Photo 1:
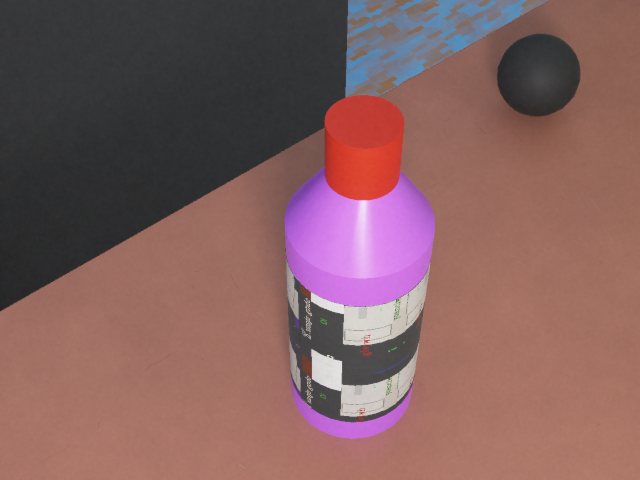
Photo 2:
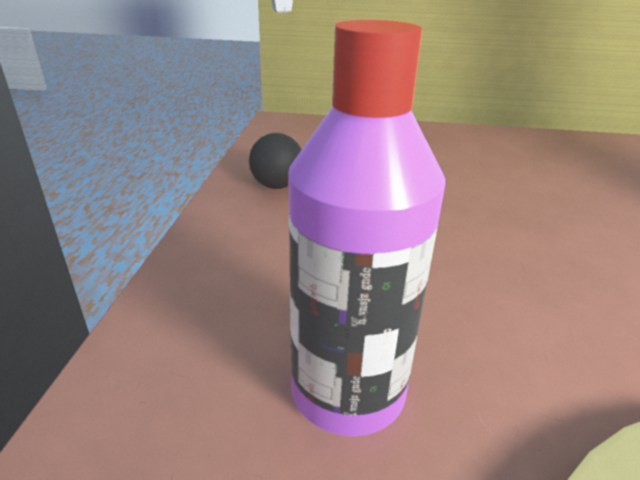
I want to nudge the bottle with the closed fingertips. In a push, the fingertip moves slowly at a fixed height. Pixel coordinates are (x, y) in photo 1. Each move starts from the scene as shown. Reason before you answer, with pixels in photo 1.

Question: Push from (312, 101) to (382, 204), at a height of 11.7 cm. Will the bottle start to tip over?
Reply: Center of mass: (355, 295)
The push is 11.7 cm up, and the edge of the base is 2.9 cm past the center of mass.
Tipping takes table friction over about 0.2, and most tables have more.
Answer: Yes

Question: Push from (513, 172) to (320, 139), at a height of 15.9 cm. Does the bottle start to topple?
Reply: Center of mass: (355, 295)
The push is 15.9 cm up, and the edge of the base is 2.9 cm past the center of mass.
Tipping takes table friction over about 0.2, and most tables have more.
Answer: Yes
